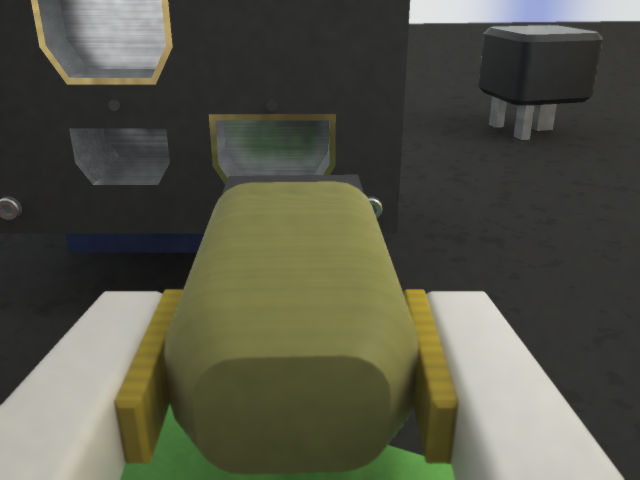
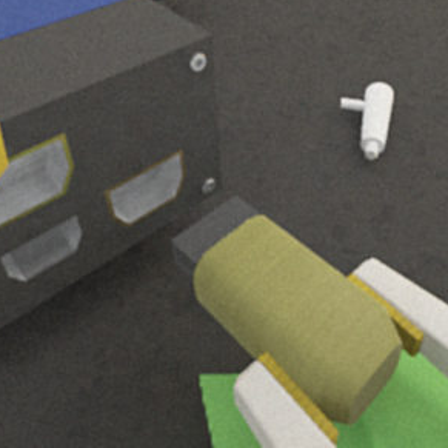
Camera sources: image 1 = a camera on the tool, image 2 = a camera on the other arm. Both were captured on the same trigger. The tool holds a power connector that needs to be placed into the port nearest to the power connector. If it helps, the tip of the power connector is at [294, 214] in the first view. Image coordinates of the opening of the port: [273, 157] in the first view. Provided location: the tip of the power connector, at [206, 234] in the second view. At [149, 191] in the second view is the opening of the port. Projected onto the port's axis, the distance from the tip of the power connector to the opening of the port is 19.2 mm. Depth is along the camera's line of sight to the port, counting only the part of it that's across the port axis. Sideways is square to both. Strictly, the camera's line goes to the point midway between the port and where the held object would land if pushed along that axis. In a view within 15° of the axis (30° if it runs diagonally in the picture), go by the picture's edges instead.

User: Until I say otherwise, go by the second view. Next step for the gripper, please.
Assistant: Swing the power connector's rear end 3.0 deg to the left, pivoting on its leading end. Shift the power connector 0.3 cm to the left and 0.5 cm toward the viewer. Then slide it straight in.
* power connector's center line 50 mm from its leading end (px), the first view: [292, 410]
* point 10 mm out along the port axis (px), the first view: [269, 174]
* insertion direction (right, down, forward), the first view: [0.00, -0.42, 0.91]
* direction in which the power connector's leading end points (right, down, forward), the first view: [-0.04, -0.38, 0.93]
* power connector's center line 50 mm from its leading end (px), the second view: [372, 379]
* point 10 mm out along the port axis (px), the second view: [170, 212]
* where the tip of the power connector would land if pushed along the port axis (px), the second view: [165, 193]
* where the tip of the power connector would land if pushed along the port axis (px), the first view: [298, 176]
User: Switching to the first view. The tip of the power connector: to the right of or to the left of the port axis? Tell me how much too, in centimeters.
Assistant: right, 0.5 cm
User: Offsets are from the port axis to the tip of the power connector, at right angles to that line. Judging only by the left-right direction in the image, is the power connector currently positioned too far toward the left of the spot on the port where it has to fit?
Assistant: No
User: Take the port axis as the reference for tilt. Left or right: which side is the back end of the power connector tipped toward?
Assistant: Right
